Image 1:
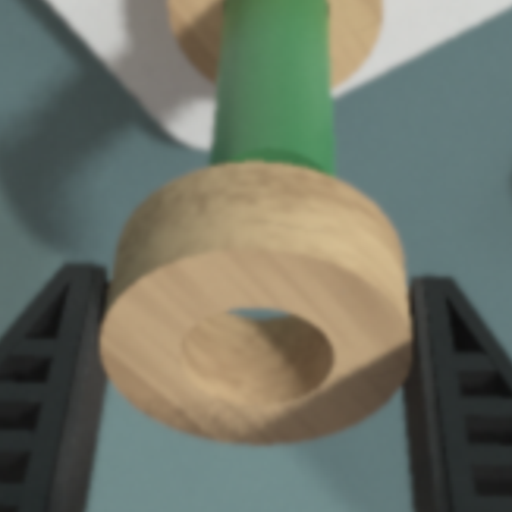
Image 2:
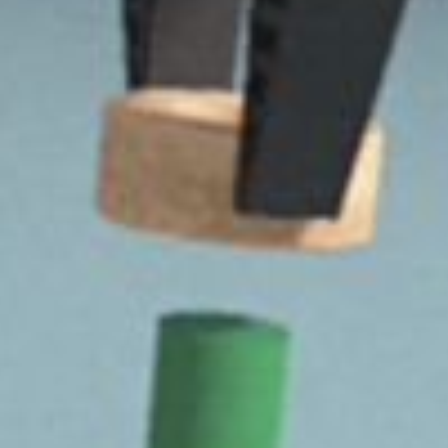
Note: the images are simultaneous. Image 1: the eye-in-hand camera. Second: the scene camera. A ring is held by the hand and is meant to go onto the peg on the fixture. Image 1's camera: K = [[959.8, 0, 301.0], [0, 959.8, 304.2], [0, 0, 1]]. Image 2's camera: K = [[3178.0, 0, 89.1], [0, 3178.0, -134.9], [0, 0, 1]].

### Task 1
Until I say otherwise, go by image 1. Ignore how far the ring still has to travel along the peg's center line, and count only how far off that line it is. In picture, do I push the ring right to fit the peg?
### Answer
Yes
